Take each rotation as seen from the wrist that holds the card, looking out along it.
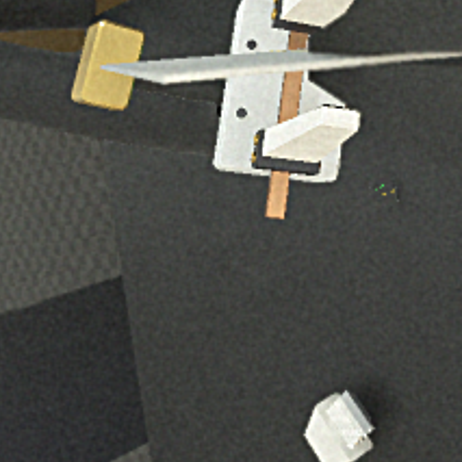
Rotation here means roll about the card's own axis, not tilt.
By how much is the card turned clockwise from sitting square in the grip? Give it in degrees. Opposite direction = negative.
-5
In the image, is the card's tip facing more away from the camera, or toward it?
away
